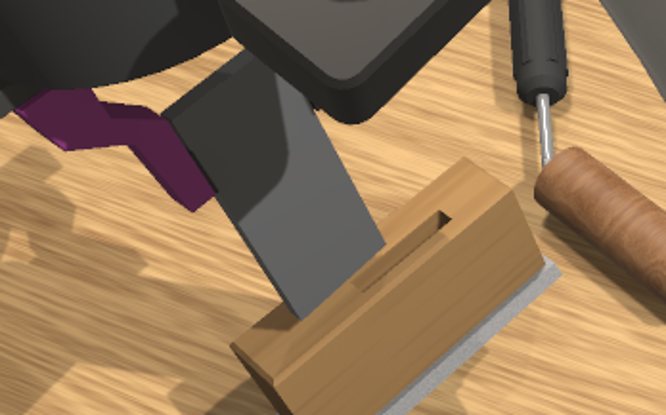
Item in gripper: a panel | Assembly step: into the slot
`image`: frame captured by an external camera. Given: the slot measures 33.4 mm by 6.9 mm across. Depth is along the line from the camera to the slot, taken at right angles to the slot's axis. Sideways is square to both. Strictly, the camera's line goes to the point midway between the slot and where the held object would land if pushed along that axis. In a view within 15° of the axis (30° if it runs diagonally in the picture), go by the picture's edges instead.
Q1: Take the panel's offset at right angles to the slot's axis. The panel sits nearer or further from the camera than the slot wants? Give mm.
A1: Nearer, 3.8 mm.
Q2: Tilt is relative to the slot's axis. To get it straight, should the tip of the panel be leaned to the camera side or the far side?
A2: Lean it 3° to the camera side.
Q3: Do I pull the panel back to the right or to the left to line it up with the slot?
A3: right
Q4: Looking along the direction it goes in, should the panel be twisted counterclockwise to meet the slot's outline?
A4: No.
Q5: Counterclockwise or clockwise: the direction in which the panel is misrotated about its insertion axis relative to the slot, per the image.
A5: counterclockwise
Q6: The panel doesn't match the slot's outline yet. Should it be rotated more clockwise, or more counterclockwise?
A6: It should be rotated more clockwise.
